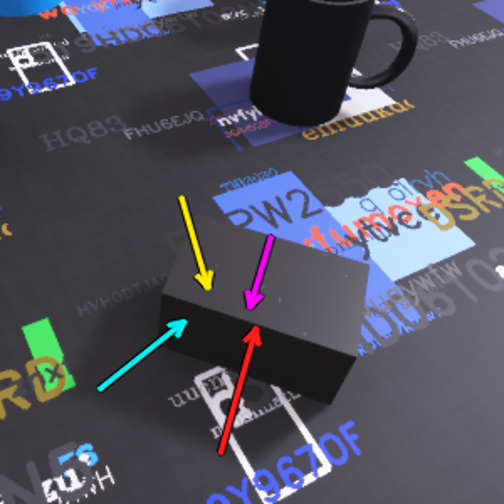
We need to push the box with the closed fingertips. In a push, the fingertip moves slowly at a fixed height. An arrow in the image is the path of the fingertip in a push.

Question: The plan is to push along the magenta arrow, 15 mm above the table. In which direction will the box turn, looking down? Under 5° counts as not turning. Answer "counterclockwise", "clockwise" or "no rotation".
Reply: counterclockwise
